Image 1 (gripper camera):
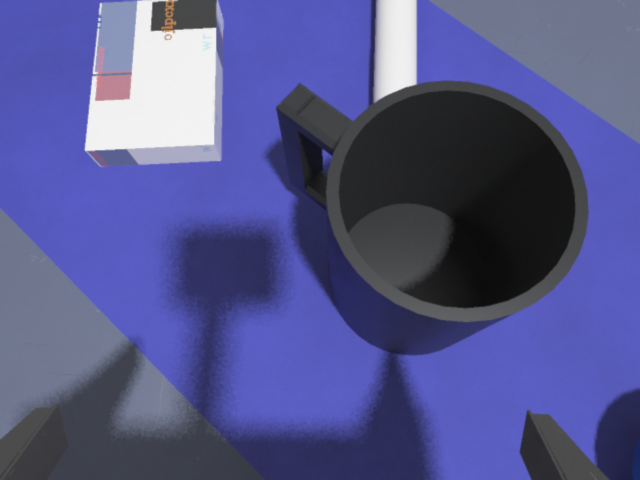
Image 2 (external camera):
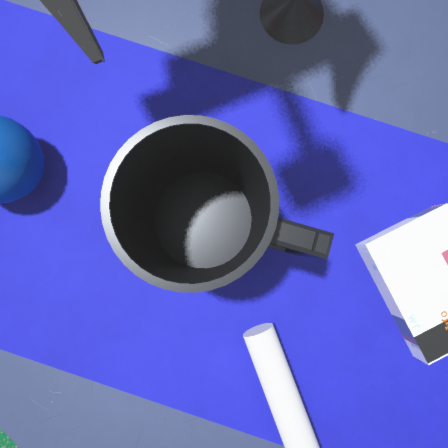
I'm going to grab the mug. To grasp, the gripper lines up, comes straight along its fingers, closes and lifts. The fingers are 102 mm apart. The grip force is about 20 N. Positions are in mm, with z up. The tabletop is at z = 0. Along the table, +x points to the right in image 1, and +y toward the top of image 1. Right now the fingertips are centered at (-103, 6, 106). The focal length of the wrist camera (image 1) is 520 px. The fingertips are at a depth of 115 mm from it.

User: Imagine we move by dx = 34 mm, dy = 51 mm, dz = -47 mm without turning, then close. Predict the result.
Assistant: It's held firmly, and lifts cleanly.
